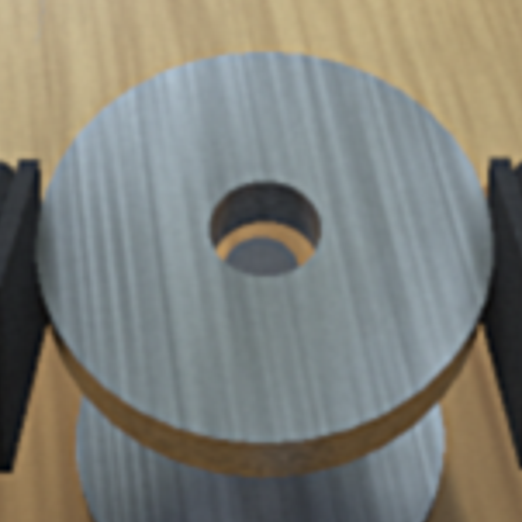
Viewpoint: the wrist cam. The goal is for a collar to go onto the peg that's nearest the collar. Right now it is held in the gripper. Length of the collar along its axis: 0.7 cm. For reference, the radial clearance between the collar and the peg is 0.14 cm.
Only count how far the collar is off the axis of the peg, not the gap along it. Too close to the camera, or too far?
Too close.
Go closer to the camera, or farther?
Farther.
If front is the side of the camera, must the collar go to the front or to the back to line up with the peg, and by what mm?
To the back, 0.9 mm.
